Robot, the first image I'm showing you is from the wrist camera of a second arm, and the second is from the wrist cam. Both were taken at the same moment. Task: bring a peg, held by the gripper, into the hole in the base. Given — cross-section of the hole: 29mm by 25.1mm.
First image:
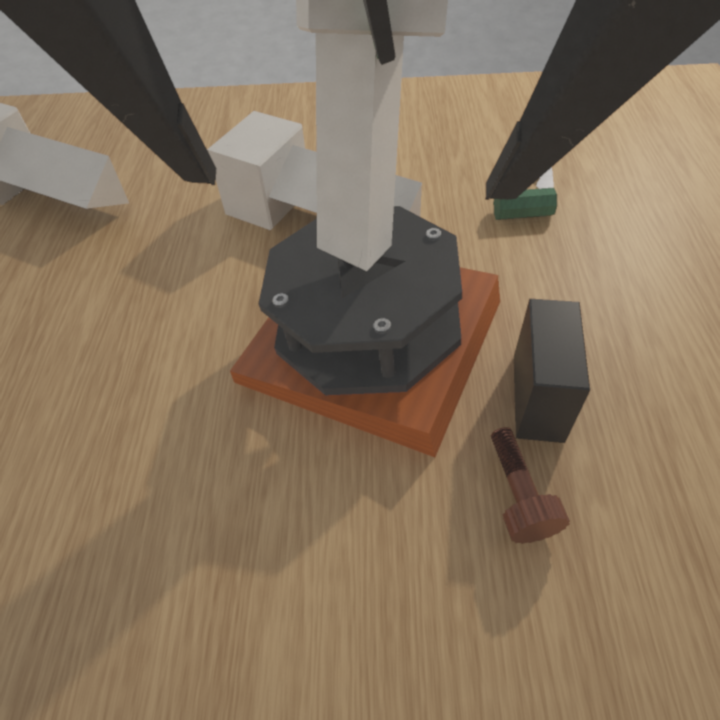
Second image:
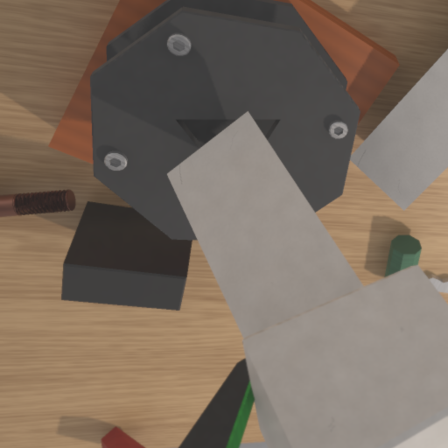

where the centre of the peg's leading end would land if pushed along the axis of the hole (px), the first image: (361,270)
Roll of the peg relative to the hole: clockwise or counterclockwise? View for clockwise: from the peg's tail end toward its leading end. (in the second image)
counterclockwise
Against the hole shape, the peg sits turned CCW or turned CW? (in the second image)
CCW
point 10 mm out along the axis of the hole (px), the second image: (230,161)
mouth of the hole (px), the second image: (230,145)
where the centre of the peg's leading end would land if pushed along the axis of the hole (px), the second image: (225,144)
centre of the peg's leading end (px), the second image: (225,157)
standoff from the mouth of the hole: 8 mm
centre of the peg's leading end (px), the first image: (358,254)
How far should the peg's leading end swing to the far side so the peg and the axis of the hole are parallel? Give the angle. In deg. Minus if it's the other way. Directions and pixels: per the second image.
9.6
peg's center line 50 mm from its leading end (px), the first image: (363,102)
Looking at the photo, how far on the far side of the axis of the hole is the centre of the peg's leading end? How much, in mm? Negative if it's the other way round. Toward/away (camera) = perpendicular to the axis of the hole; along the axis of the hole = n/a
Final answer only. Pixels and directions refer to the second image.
0
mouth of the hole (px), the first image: (361,268)
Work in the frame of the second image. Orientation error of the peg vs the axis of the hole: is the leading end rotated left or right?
left
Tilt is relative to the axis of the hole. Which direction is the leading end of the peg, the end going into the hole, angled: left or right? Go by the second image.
left
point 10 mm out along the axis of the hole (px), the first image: (357,247)
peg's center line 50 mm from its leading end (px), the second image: (297,283)
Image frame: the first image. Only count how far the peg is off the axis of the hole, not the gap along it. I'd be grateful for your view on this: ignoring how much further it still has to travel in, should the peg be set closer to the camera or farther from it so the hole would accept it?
farther
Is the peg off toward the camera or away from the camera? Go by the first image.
toward the camera
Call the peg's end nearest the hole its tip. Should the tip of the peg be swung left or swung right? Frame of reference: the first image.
It should be swung right.
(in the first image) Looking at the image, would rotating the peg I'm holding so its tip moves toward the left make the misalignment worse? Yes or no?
Yes
